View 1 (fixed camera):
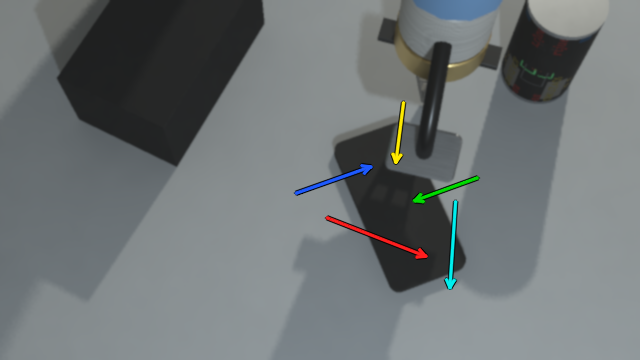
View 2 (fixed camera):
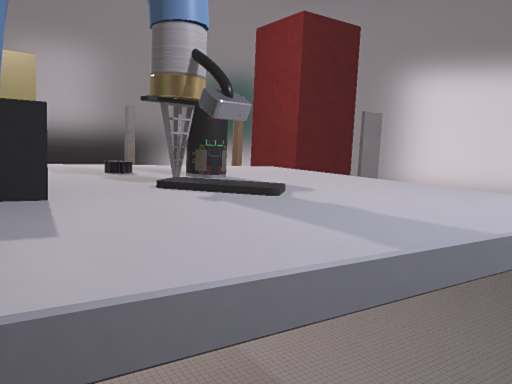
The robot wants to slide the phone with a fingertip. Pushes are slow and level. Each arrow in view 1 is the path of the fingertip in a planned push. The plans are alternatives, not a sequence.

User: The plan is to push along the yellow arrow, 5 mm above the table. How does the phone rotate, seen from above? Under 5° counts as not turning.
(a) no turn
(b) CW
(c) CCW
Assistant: a

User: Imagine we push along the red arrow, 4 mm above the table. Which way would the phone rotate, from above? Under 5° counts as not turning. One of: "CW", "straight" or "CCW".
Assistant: CCW

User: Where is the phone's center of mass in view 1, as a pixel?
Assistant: (398, 204)
